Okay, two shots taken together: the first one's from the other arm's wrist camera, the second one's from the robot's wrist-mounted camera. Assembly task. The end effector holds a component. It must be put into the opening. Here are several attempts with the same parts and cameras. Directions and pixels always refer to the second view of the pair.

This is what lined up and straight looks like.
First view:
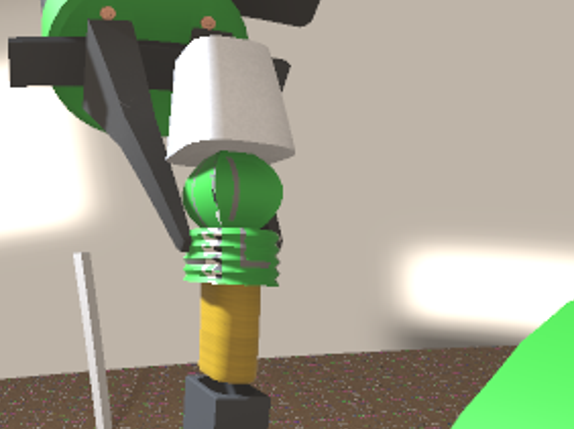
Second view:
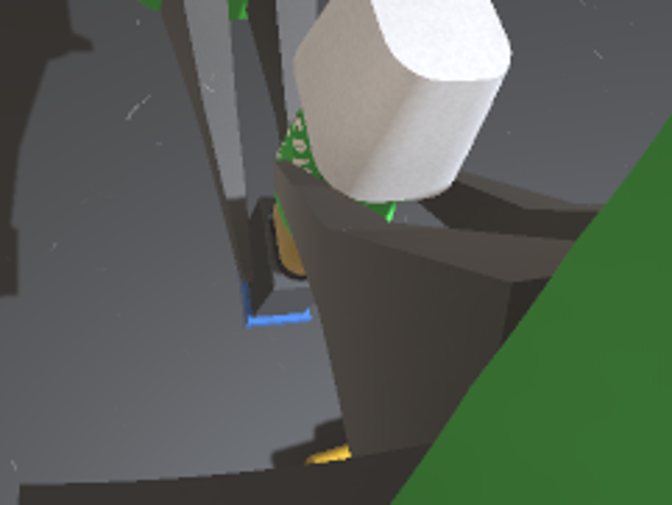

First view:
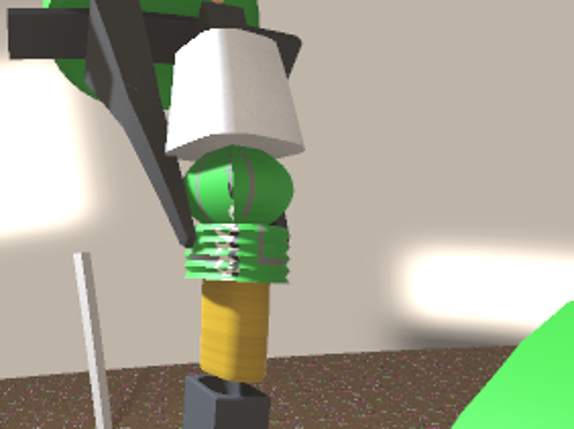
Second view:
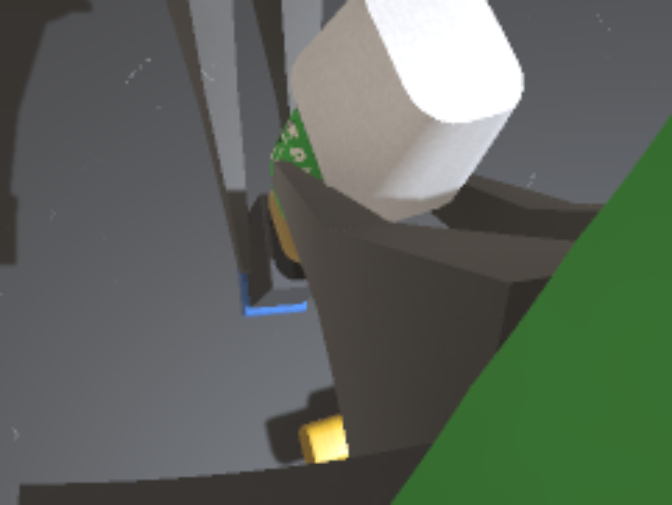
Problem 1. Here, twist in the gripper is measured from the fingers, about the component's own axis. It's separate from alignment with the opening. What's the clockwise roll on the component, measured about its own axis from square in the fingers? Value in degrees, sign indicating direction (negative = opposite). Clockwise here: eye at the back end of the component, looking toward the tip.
-10.5
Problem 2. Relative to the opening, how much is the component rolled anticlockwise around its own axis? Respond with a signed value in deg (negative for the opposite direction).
10.5
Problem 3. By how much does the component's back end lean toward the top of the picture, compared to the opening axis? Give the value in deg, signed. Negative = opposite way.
0.0
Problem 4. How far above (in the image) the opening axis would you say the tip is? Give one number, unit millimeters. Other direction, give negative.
2.6
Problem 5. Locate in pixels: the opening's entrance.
(294, 238)

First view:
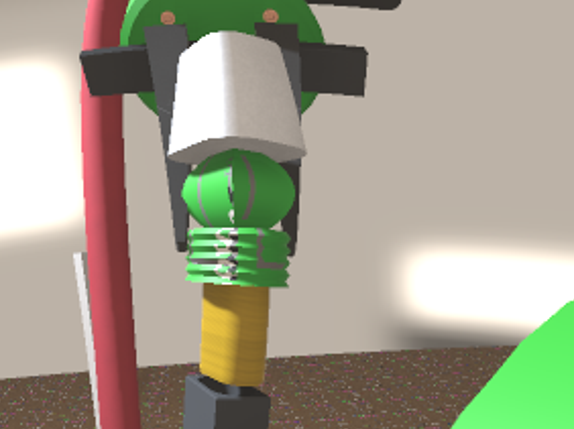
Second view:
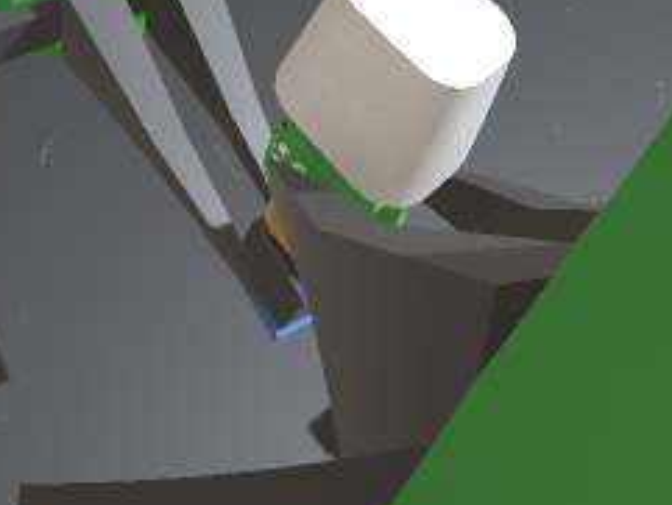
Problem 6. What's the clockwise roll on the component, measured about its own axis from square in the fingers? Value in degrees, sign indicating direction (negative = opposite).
-31.5
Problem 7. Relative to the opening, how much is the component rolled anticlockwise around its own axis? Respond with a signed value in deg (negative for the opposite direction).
8.7
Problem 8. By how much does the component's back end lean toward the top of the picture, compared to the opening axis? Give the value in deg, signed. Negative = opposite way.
-0.2
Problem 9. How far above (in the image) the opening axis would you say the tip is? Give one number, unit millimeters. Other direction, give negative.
2.4
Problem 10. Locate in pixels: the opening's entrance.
(303, 248)

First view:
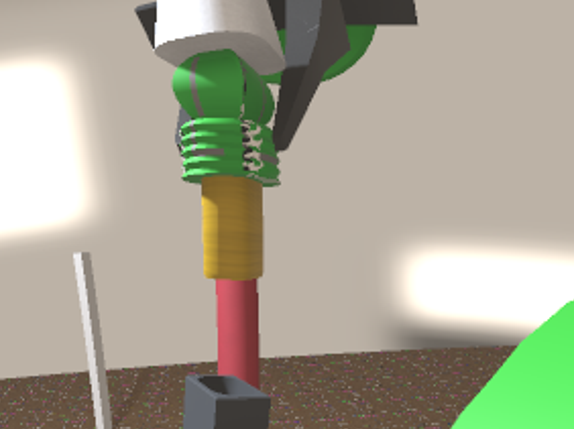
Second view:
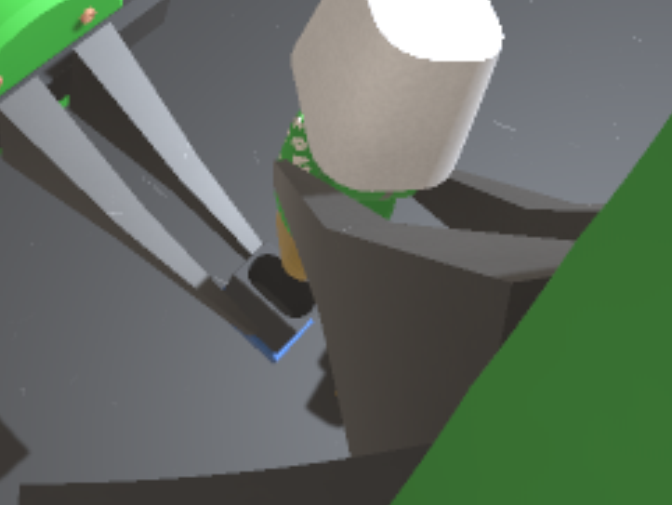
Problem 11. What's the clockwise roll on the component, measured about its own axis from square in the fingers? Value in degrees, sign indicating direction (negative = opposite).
1.9
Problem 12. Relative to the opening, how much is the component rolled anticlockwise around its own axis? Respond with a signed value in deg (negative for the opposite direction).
-42.9
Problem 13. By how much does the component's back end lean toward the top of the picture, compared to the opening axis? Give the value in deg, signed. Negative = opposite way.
3.1
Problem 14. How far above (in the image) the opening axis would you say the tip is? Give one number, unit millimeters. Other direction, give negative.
1.8
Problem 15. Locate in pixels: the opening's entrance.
(282, 285)

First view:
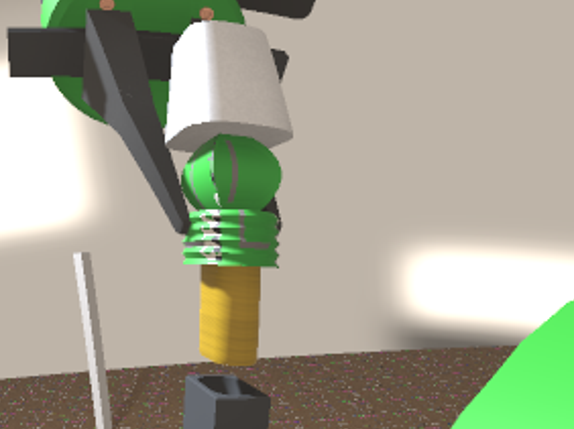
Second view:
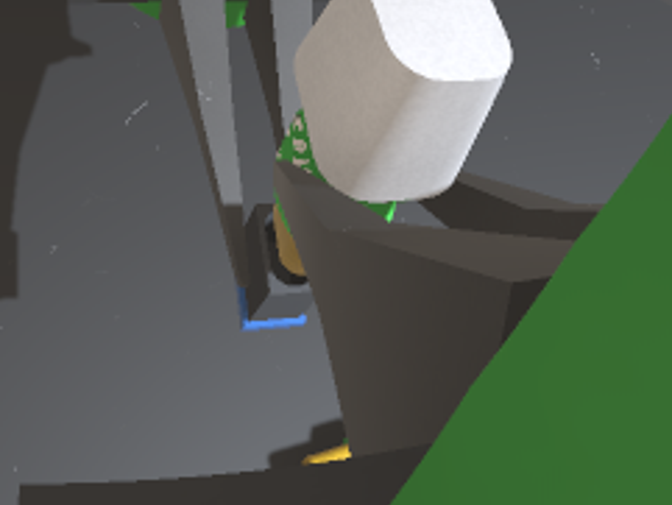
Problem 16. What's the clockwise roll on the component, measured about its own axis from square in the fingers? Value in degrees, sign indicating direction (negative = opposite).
0.0
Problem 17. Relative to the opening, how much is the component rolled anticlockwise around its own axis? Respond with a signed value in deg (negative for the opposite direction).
0.0
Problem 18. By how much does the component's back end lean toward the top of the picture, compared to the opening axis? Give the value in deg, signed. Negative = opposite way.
0.0
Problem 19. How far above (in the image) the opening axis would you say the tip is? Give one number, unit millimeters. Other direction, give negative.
-0.1
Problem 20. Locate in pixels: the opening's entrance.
(290, 245)
